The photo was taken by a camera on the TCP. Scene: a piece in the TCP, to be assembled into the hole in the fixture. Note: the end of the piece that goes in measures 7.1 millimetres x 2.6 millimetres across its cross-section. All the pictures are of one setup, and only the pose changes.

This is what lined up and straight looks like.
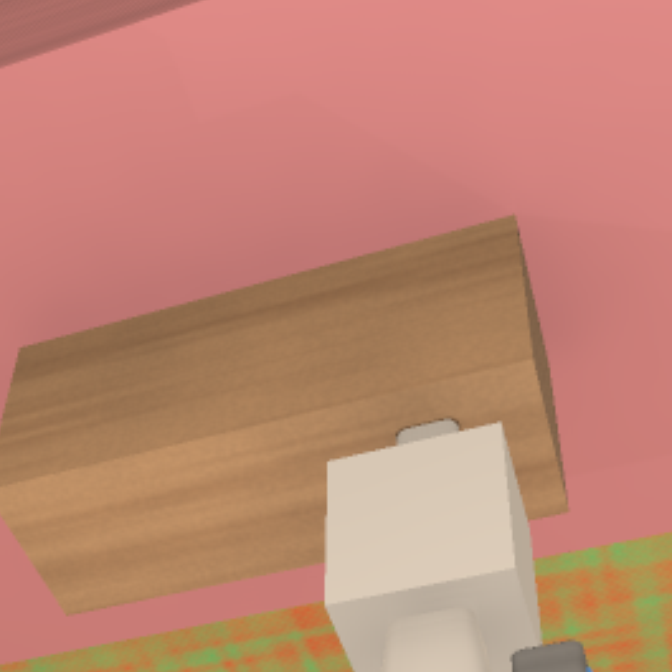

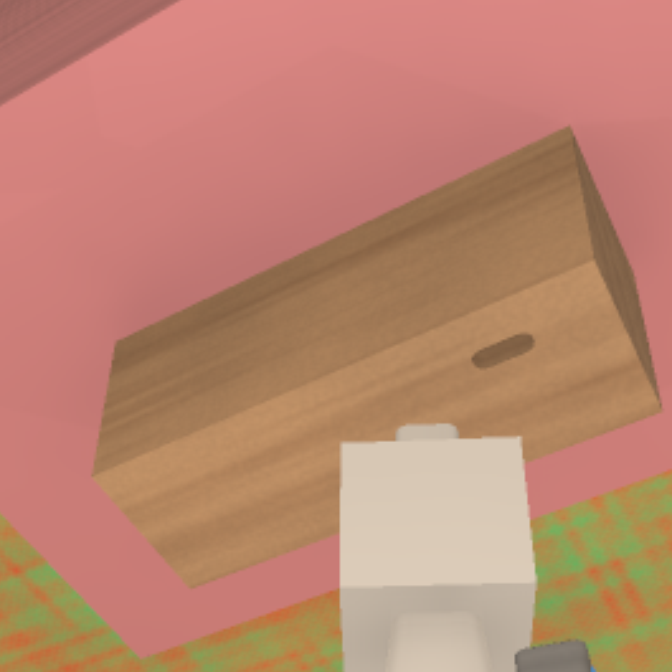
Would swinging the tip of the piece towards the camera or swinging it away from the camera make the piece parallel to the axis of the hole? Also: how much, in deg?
0 deg
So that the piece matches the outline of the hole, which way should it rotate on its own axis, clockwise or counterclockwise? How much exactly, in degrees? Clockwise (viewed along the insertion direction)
25 deg counterclockwise
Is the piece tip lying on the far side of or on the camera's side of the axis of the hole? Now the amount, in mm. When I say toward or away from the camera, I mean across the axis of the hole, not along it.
3.5 mm to the far side

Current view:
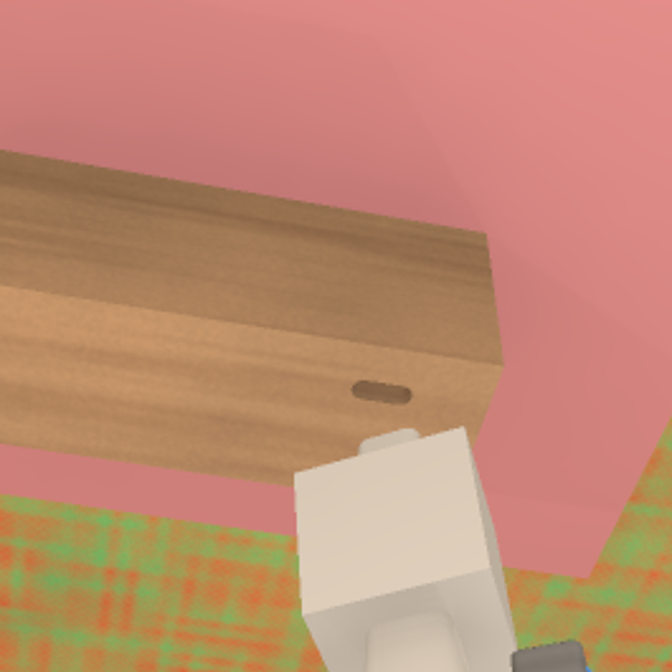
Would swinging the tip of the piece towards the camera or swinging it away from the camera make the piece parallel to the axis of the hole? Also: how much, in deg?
1 deg towards
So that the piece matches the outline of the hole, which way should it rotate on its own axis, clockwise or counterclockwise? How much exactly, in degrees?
29 deg clockwise
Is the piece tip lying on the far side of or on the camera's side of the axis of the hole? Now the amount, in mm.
1.6 mm to the camera's side

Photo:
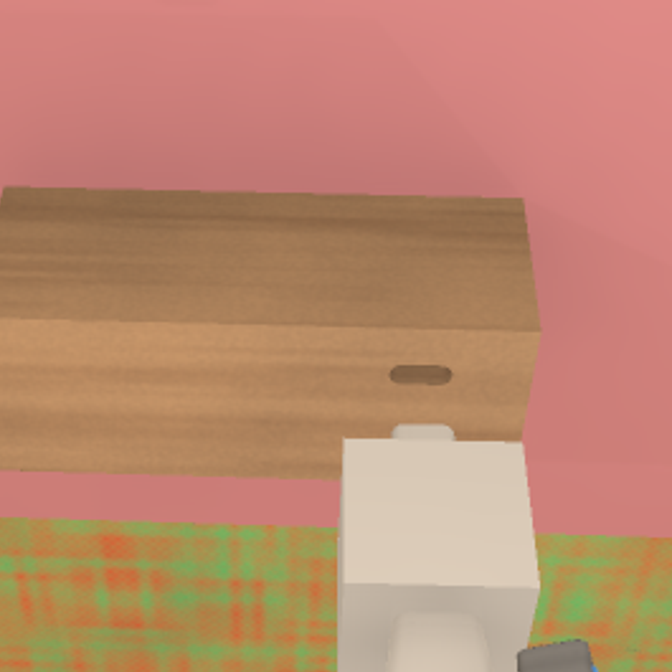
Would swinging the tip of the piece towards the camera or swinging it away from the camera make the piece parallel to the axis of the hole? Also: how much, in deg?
0 deg
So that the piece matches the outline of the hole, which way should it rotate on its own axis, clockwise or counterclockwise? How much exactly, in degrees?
0 deg
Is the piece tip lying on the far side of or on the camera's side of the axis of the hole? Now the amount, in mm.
0.1 mm to the camera's side

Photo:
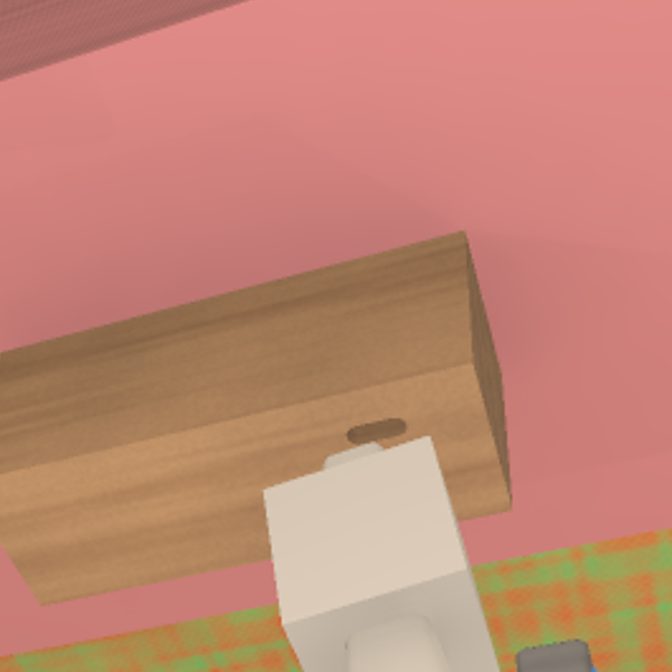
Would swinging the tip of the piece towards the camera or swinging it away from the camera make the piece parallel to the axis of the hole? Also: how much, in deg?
2 deg towards
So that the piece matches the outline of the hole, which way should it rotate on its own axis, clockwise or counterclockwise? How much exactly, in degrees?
0 deg
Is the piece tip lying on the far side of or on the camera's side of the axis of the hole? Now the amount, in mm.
2.8 mm to the camera's side
